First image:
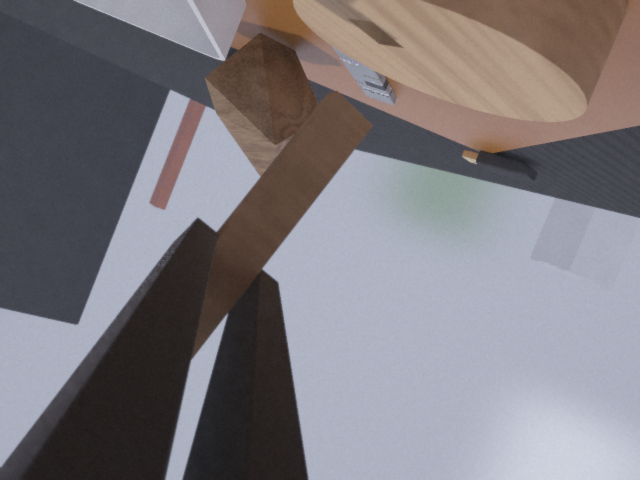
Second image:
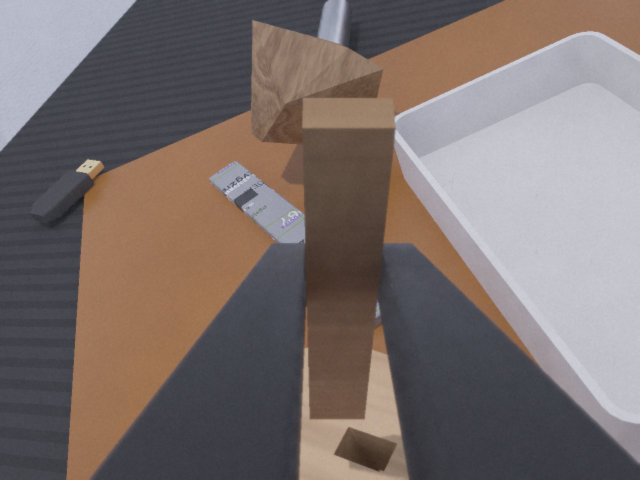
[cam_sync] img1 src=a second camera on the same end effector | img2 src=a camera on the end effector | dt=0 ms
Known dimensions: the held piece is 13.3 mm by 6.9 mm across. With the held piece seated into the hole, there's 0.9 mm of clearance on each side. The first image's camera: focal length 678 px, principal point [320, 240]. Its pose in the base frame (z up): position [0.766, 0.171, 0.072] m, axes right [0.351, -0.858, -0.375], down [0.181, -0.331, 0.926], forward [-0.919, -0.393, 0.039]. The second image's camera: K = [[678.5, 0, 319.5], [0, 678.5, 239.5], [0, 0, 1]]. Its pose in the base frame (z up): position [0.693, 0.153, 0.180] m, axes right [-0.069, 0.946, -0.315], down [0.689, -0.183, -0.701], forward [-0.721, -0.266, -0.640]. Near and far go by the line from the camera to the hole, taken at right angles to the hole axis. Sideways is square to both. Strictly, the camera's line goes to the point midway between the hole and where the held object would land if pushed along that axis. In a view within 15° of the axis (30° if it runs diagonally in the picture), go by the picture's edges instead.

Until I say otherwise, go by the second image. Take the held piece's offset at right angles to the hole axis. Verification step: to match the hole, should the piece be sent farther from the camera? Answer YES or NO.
NO

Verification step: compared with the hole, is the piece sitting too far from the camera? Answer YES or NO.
YES

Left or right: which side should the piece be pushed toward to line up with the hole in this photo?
right

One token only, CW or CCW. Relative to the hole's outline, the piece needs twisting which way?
CW

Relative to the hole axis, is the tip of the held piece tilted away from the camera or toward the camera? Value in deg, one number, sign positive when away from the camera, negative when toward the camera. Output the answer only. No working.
+13
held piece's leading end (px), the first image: [349, 109]
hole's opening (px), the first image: [375, 33]
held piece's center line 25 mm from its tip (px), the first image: [291, 183]
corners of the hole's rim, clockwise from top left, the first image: [346, 18], [372, 21], [404, 48], [379, 44]
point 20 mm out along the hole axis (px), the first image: [346, 106]
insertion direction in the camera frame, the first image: [0.38, -0.93, -0.04]
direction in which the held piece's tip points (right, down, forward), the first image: [0.60, -0.78, 0.17]
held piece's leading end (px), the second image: [336, 406]
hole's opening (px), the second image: [365, 449]
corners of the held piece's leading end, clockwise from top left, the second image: [309, 393], [363, 393], [364, 419], [309, 419]
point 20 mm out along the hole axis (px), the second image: [342, 407]
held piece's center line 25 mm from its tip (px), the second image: [339, 351]
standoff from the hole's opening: 20 mm
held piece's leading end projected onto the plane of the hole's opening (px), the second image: [360, 448]
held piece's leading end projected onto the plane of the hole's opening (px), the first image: [379, 36]
